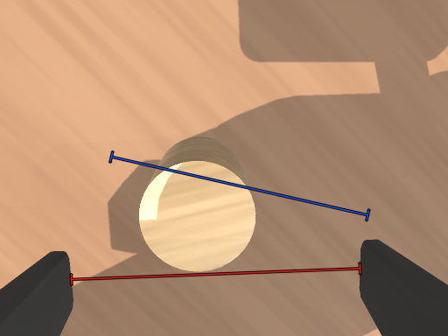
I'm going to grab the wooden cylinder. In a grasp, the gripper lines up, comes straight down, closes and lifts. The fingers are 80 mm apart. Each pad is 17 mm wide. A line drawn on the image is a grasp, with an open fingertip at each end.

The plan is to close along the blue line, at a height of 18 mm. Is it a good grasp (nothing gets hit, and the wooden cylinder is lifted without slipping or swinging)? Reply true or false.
true
